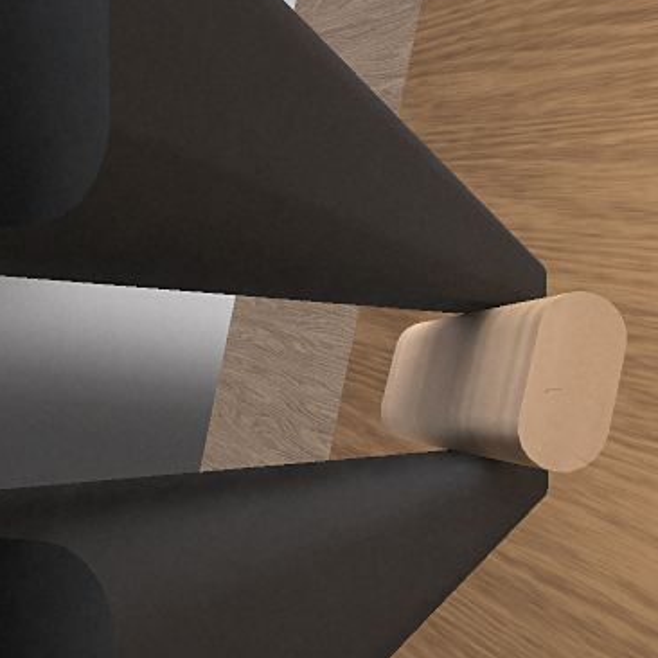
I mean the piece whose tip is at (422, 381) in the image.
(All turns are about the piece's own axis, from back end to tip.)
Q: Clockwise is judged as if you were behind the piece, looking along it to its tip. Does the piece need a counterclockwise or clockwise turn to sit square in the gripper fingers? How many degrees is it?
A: Counterclockwise, 12.8 degrees
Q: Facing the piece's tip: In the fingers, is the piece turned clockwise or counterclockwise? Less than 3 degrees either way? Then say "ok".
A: Counterclockwise
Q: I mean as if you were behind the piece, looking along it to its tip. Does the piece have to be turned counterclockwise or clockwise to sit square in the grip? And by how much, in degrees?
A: Counterclockwise, 12.8 degrees
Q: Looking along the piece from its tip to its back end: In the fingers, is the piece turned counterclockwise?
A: Yes
